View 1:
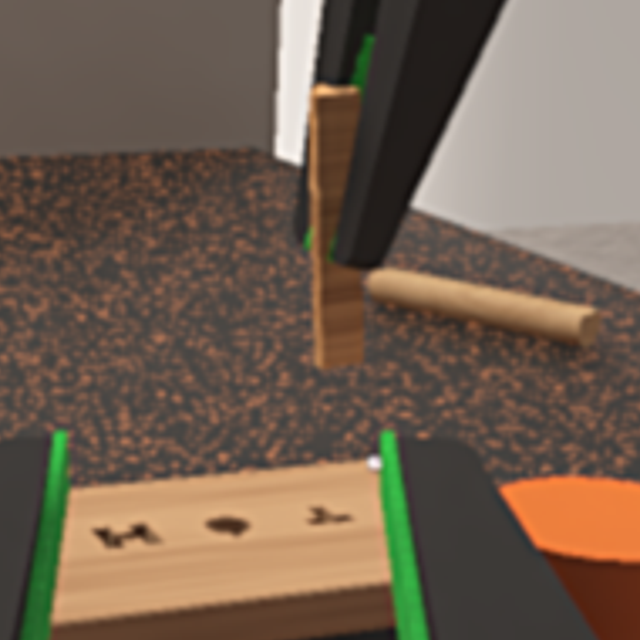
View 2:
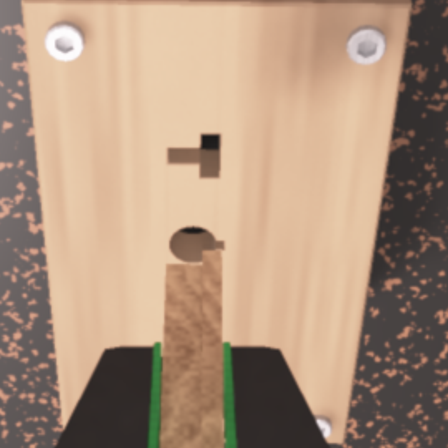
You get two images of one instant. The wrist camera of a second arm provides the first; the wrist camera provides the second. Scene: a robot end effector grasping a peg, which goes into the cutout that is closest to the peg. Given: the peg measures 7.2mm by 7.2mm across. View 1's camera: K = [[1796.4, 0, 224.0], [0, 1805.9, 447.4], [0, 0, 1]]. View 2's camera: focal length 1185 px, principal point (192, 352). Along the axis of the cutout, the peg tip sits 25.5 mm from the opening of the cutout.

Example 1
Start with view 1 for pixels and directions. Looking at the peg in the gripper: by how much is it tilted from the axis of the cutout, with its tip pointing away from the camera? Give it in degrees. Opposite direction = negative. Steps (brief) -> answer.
If it were straight, the peg would be seen about 75° from end-on
It's seen about 73° from end-on
Its tail end leans 75 - 73 = 2° closer to the camera, so its tip points farther from the camera
Final answer: +2
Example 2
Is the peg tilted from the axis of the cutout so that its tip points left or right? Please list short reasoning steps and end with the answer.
Tip at (333, 360)
30 mm back along its center line: (328, 169)
If it were straight, that would be at (342, 168)
The difference has a component of 13.8 px left
At about 6.63 px/mm, that's 13.8 / 6.63 = 2.1 mm
Its tail end leans asin(2.1 / 30) = 4° that way, so its tip points right
Final answer: right
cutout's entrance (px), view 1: (324, 514)
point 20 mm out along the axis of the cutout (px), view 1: (330, 394)
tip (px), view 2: (193, 269)
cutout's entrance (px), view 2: (194, 156)
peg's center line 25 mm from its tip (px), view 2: (191, 420)
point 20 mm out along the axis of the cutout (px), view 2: (193, 243)
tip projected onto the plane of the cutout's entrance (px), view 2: (194, 155)
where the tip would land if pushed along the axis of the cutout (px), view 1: (325, 514)
